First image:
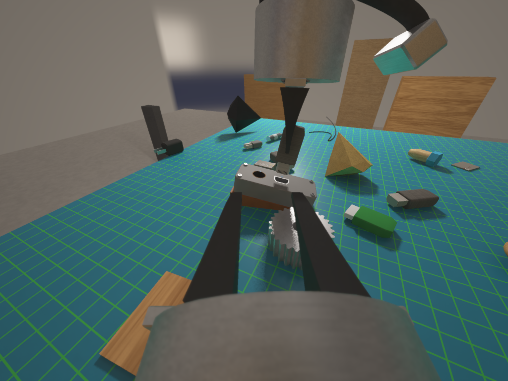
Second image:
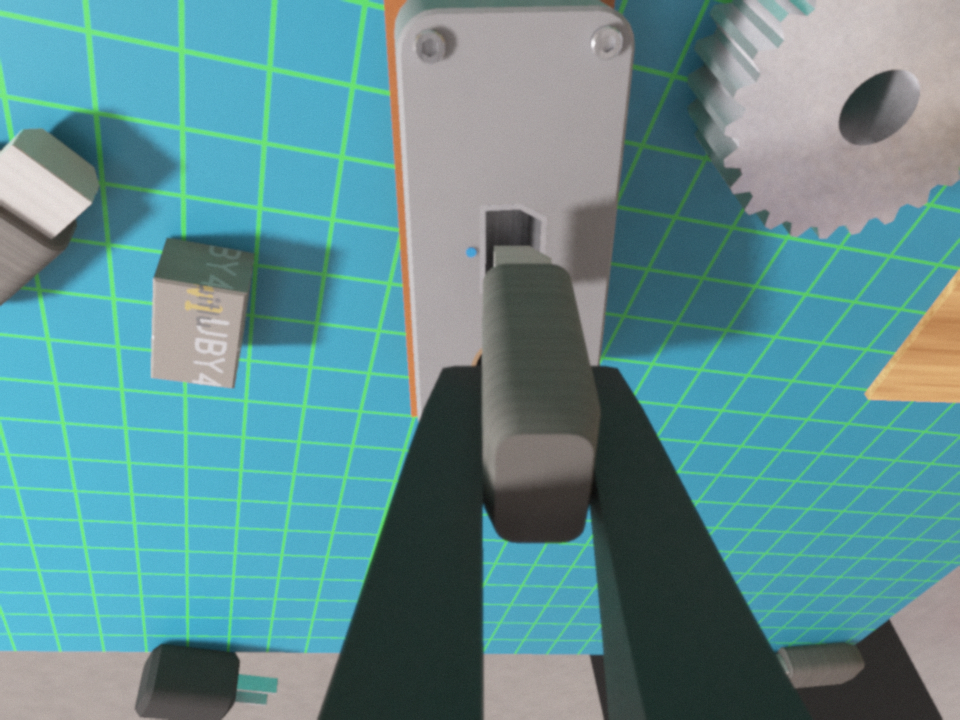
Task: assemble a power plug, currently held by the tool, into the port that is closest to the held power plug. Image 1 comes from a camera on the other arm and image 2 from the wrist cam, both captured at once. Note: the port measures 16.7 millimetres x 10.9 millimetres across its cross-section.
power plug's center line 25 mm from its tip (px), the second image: [529, 360]
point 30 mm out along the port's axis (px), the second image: [540, 329]
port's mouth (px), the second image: [512, 249]
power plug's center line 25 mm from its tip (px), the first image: [288, 152]
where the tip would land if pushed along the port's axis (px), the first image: [279, 179]
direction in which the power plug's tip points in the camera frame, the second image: [0.00, -0.56, 0.83]

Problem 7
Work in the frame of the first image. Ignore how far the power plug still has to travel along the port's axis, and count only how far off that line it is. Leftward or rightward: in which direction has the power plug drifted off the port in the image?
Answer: Leftward

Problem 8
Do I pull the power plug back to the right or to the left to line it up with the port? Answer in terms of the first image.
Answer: right
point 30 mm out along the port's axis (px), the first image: [288, 158]
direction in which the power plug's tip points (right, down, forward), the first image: [-0.19, 0.86, 0.48]

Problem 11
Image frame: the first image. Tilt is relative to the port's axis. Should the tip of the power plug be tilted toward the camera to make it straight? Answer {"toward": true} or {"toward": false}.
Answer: {"toward": false}

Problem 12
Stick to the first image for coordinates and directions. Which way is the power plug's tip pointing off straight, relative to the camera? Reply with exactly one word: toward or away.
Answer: toward
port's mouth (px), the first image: [281, 180]
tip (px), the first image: [282, 172]
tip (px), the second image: [521, 285]
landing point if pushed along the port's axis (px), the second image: [512, 259]

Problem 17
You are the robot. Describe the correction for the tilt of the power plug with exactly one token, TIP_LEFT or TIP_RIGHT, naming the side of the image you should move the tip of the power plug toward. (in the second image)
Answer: TIP_LEFT

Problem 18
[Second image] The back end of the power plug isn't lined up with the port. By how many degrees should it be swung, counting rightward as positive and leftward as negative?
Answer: +6°
